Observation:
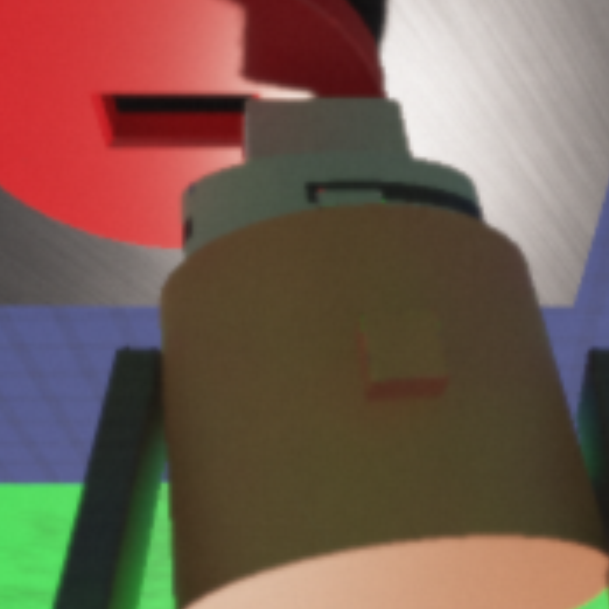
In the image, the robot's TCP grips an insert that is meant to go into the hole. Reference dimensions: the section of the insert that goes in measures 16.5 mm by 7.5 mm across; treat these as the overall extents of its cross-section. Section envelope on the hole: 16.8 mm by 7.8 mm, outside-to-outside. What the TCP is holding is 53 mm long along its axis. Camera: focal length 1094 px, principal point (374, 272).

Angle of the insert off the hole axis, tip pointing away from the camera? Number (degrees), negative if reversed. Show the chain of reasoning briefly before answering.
If it were straight, the insert would be seen about 49° from end-on
It's seen about 47° from end-on
Its back end leans 49 - 47 = 2° closer to the camera, so its tip points farther from the camera
So: 2
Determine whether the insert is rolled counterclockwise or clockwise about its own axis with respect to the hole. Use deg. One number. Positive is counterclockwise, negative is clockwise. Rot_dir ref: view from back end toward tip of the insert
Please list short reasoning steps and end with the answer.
Across its tip, its midline runs from (246, 122) to (390, 121)
Matched to the hole, that would run from (246, 130) to (391, 113)
So it's rolled about 8° clockwise
So: -8
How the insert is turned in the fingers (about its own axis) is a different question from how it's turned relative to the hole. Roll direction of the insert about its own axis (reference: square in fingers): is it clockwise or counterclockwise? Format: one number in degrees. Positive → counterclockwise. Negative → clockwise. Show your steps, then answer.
Across its tip, its midline runs from (246, 122) to (390, 121)
Square in the fingers, that would run from (246, 129) to (391, 113)
So it's rolled about 8° clockwise
So: -8
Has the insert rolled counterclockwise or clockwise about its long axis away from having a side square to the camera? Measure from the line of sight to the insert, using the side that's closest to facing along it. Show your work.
Across its tip, its midline runs from (246, 122) to (390, 121)
Square to the camera, that would run from (247, 133) to (391, 110)
So it's rolled about 12° clockwise
So: Clockwise
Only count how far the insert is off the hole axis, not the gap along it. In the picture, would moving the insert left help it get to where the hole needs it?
Yes
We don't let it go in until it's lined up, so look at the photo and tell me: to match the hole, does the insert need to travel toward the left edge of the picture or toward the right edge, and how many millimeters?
Toward the left edge, 15.0 mm
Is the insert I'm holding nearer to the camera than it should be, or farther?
It's nearer than it should be.
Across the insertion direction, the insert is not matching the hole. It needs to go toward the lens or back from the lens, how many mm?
Back from the lens, 5.9 mm.
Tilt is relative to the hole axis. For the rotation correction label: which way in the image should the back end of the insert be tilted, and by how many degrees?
Left, 8°
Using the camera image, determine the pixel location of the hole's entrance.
(180, 121)
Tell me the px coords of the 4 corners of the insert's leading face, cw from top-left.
(248, 98), (395, 97), (385, 143), (244, 145)
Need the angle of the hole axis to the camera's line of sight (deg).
49
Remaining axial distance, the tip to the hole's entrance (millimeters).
3.1 mm
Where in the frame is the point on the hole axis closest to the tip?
(177, 143)
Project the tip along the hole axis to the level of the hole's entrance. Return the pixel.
(320, 100)
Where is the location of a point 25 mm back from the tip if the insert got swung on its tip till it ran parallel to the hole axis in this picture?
(312, 320)
